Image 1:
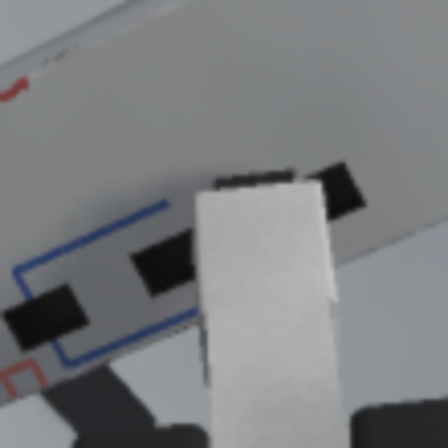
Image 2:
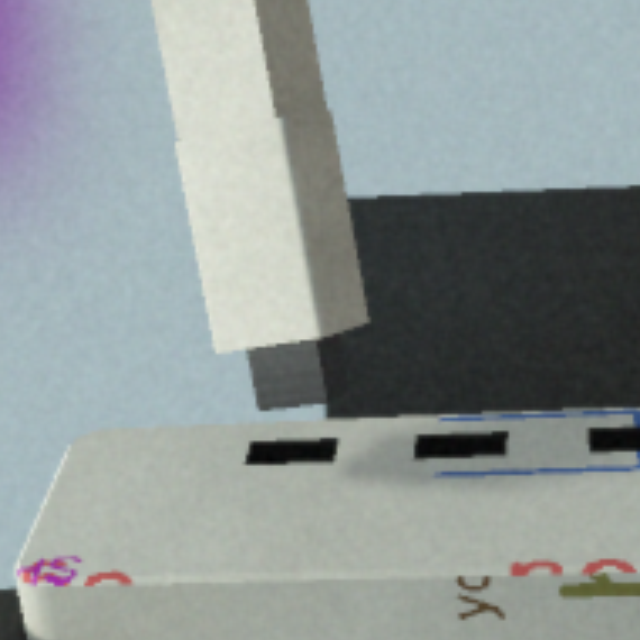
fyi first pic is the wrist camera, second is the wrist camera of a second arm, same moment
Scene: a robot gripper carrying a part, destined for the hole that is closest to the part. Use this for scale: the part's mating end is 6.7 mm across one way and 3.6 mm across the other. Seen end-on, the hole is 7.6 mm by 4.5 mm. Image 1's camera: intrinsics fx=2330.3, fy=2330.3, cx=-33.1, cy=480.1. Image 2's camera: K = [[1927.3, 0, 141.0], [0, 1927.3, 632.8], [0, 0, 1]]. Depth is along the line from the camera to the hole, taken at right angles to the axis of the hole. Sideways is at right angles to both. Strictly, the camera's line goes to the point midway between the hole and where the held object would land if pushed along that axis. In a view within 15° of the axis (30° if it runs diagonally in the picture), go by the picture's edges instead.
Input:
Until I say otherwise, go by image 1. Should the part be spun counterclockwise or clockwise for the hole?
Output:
Counterclockwise
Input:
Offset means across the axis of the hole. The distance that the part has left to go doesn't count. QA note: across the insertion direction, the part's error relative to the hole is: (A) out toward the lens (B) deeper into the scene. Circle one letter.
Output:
A
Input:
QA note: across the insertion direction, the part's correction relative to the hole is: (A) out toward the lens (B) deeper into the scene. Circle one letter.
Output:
B
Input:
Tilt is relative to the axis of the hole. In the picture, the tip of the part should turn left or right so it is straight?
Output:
right
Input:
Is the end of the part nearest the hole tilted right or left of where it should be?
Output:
left
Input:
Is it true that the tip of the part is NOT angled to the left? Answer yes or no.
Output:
no
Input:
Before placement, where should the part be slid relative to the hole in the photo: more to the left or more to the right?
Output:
It should be slid more to the right.
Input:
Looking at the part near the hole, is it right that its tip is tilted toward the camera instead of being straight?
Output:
Yes
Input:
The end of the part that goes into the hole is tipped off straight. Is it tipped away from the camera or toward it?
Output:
toward
